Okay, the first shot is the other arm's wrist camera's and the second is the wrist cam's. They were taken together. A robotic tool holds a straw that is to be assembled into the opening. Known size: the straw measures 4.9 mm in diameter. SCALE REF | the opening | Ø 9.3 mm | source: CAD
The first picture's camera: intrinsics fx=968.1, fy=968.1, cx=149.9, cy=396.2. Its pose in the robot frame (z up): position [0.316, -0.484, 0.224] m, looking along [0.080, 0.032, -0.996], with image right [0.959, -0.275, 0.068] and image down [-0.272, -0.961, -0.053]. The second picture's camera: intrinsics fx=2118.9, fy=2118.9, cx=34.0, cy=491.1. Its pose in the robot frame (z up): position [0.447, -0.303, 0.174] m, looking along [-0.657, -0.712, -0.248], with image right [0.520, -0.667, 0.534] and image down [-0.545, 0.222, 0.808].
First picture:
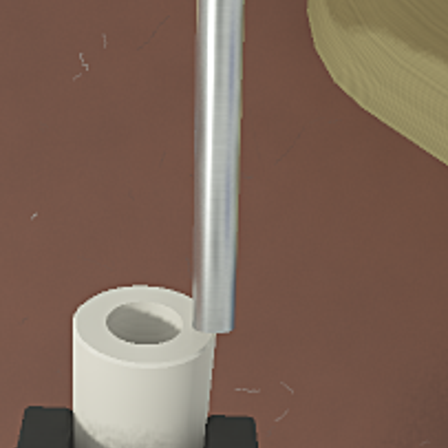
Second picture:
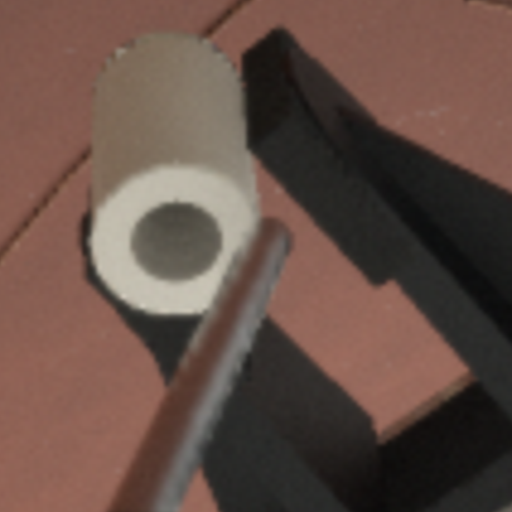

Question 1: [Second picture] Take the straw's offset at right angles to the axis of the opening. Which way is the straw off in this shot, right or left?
It's off to the right.

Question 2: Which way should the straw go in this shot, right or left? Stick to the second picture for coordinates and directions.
It should go left.

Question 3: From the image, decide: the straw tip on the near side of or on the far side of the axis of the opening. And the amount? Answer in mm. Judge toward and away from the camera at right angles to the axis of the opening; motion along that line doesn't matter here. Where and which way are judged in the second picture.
0.7 mm to the near side

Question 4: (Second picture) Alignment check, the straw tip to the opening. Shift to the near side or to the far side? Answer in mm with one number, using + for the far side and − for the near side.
0.7

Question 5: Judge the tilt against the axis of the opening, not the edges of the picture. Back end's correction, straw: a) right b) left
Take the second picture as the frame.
a

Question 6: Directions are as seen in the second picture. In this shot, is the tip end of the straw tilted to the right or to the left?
It's tilted to the right.

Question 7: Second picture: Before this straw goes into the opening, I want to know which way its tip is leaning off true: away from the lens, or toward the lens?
Away from the lens

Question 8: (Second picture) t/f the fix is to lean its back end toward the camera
false
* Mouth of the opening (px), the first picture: (144, 322)
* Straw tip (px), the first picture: (213, 326)
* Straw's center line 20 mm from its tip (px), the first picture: (217, 148)
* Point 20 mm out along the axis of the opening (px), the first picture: (152, 168)
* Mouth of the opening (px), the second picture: (176, 242)
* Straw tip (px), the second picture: (268, 240)
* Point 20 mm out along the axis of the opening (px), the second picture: (183, 345)
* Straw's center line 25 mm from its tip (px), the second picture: (227, 329)
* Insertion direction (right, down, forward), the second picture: [0.02, -0.58, 0.81]
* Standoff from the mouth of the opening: 3.0 mm
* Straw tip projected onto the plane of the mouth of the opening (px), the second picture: (266, 225)
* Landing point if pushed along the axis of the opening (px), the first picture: (211, 348)

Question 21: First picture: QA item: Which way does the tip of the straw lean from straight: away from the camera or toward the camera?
The tip leans 15.6° toward the camera.

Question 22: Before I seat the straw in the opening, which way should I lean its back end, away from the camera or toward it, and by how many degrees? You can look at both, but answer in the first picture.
Toward the camera, by 15.6 degrees.
